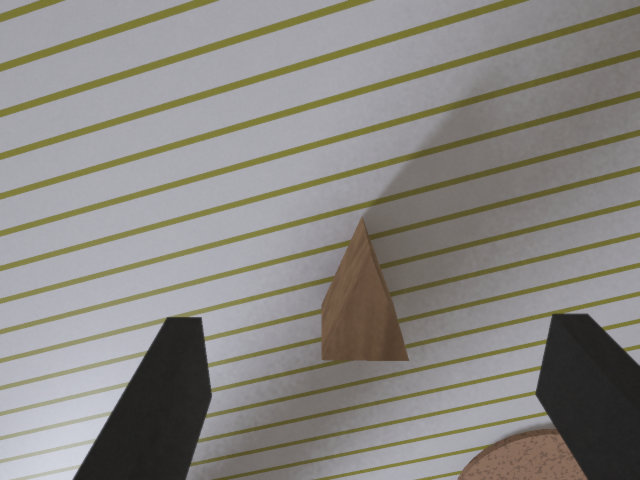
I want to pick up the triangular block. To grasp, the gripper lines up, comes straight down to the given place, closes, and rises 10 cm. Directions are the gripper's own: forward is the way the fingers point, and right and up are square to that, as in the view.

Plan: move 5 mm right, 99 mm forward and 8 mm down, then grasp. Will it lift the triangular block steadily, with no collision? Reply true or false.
true

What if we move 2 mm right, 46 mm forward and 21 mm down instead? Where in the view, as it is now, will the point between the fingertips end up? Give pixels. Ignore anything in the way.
(363, 320)

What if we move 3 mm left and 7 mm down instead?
(360, 382)
